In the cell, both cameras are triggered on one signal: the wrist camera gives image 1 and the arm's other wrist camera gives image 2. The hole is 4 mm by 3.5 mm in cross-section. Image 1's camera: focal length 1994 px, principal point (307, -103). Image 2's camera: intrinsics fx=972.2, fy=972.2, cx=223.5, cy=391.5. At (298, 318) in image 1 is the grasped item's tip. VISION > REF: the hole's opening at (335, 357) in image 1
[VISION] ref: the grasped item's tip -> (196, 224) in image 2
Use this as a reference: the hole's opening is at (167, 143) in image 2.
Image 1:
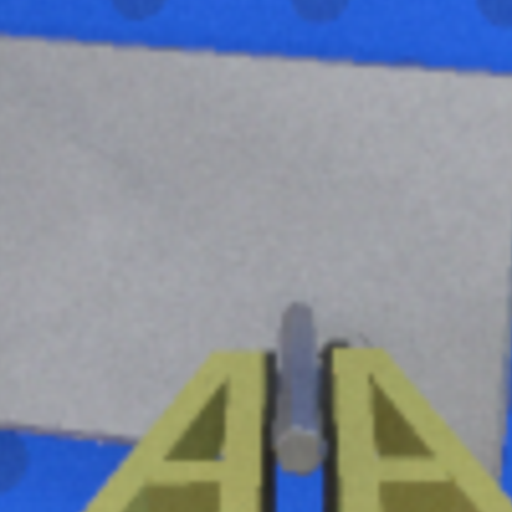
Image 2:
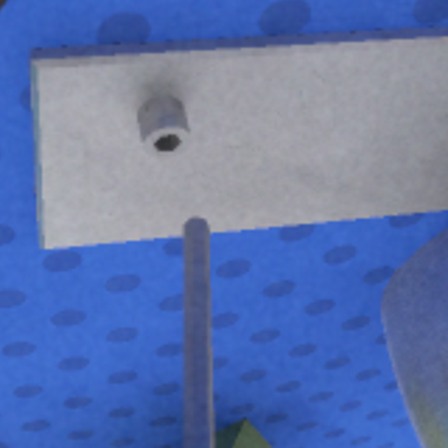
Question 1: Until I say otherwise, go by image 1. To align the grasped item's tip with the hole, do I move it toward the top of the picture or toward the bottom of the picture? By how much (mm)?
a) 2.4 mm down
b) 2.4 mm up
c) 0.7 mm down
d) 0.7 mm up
a
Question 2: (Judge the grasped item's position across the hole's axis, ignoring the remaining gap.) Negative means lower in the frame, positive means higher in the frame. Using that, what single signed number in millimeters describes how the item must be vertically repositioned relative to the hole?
-2.4 mm
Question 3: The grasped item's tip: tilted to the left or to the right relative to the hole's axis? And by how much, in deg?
10° left
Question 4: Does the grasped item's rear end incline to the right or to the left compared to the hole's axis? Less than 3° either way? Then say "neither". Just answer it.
Right
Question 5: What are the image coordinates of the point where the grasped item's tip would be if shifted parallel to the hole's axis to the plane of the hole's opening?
(319, 334)
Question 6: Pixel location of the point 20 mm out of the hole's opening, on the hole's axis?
(300, 333)
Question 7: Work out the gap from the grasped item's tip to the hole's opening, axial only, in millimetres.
12.2
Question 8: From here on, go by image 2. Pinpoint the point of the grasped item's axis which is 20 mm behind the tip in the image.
(197, 335)
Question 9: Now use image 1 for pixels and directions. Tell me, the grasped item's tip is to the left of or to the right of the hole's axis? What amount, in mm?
1.7 mm left
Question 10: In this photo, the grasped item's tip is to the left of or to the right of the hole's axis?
Left
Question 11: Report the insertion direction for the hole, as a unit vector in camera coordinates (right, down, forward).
[0.18, 0.33, 0.93]
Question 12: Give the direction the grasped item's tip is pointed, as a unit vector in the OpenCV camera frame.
[-0.01, 0.07, 1.00]
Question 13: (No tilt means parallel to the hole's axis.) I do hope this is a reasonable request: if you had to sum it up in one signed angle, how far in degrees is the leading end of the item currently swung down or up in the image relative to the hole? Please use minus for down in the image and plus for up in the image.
+15°
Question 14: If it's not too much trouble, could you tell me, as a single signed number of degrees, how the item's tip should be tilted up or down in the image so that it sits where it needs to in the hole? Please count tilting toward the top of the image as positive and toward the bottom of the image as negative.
-15°
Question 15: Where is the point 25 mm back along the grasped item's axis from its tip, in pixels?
(298, 359)
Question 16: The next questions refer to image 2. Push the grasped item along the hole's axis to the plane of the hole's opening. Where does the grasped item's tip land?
(179, 151)
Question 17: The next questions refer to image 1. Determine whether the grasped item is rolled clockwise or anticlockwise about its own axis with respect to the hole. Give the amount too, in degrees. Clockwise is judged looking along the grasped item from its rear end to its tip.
Unclear from this view: probably between 32° clockwise and 3° anticlockwise. A closer look or another angle would help.
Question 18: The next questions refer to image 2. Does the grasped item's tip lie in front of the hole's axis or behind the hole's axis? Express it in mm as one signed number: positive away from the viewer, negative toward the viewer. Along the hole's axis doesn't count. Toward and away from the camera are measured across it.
2.6
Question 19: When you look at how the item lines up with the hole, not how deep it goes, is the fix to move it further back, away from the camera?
No
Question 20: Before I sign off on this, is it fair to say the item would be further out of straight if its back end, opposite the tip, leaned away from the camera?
No
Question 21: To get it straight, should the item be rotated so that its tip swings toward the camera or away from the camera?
Toward the camera
